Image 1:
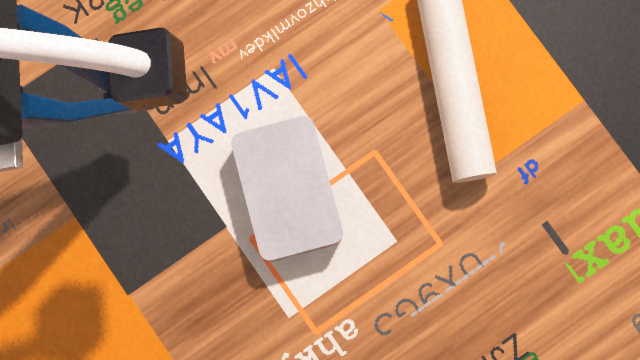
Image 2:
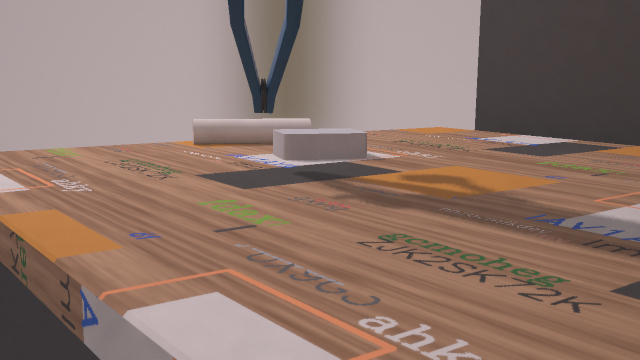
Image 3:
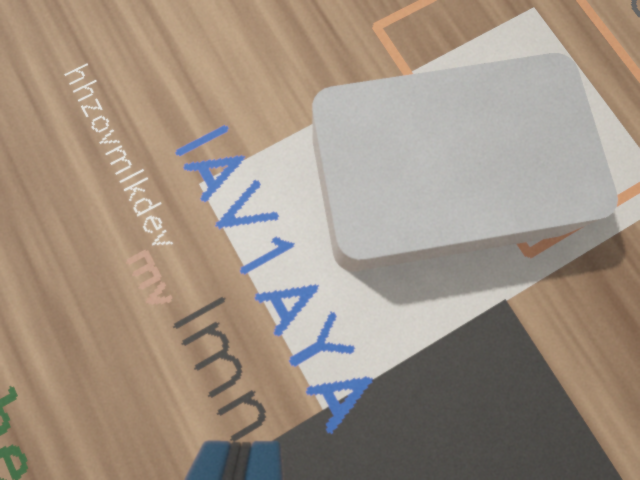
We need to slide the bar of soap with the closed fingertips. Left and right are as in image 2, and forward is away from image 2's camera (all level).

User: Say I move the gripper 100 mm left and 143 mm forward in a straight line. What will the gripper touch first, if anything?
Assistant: Nothing
